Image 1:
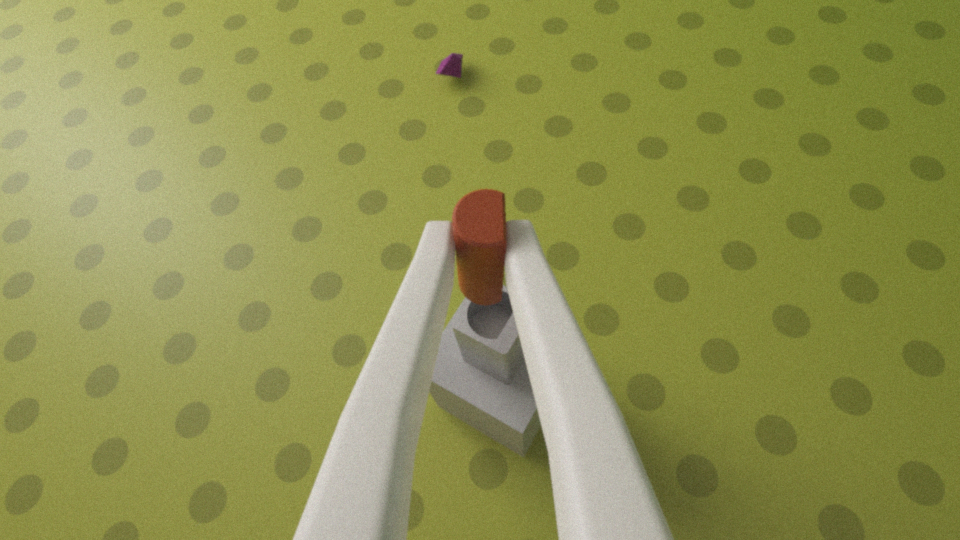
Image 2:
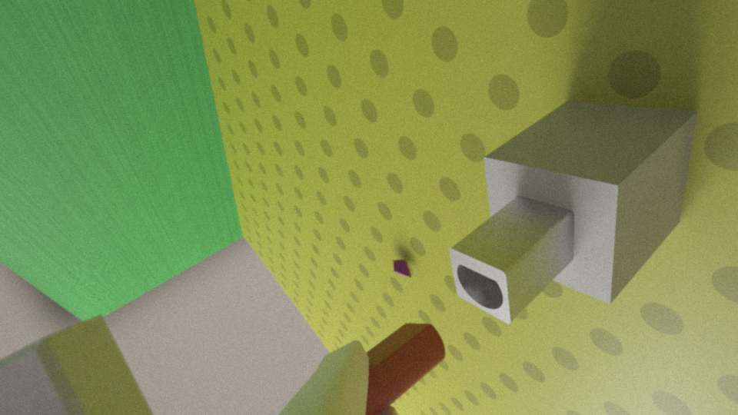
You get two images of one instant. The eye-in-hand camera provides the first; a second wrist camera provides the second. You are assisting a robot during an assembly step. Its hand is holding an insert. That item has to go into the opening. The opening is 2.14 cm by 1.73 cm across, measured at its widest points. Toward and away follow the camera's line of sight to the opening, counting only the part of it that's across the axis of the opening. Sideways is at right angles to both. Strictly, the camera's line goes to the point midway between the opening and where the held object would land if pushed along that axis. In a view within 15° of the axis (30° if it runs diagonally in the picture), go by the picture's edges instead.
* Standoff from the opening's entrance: 29.5 mm
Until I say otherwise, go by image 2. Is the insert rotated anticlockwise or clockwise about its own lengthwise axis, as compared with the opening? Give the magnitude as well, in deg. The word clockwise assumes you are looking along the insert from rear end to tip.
Anticlockwise, 31.2°
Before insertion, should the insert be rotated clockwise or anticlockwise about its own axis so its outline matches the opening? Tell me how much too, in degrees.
Clockwise, 31.2°
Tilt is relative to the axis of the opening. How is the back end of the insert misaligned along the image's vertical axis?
Tilted up
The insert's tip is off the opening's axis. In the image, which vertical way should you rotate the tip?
Up
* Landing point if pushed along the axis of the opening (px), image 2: (480, 287)
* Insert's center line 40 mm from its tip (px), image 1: (486, 224)
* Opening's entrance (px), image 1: (493, 313)
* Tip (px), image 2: (426, 335)
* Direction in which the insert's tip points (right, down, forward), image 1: [0.00, 0.42, 0.91]
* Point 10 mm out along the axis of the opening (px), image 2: (461, 300)
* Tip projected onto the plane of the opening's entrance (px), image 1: (490, 313)
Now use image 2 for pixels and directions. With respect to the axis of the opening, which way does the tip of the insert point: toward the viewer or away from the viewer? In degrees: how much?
Away, 4.1°
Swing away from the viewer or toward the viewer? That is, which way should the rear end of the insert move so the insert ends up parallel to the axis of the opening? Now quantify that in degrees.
Away, 4.1°
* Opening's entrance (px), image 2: (479, 285)
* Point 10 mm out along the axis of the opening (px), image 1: (491, 303)
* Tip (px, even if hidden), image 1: (485, 280)
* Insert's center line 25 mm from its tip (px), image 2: (371, 379)
